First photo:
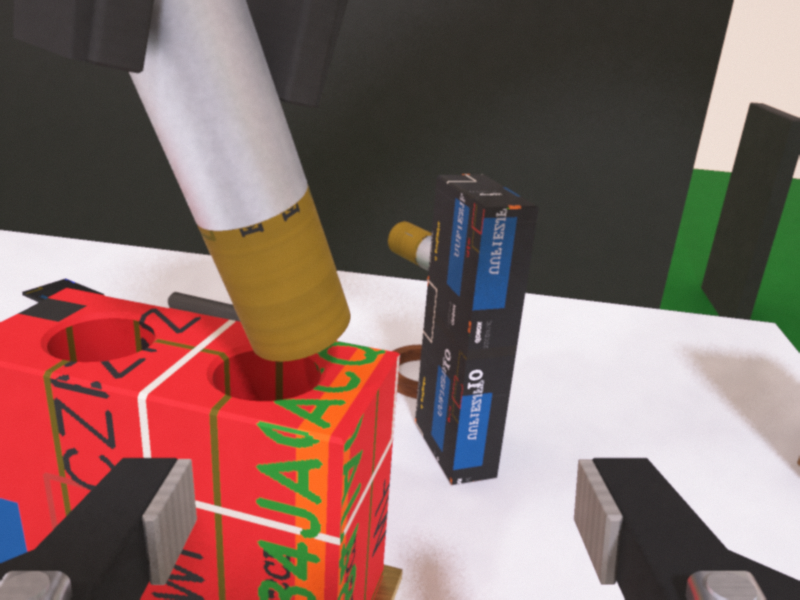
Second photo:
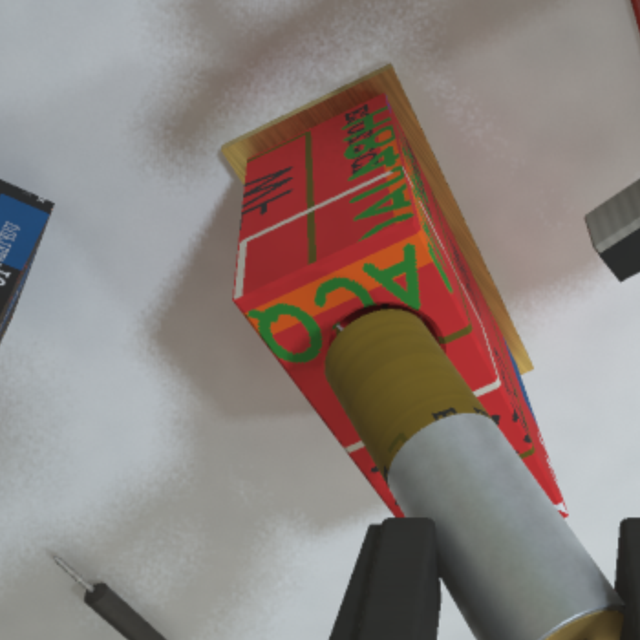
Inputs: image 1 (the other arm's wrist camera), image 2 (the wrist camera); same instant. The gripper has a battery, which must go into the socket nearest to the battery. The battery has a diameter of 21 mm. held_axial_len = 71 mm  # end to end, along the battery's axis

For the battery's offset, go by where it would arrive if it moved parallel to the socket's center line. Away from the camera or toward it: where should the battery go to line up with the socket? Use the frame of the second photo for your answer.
Away from it
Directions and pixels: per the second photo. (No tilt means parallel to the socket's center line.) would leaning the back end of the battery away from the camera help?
no
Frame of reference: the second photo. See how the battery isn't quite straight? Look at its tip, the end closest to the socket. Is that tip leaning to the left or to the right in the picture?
Left
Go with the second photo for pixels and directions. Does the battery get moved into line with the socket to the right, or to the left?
right
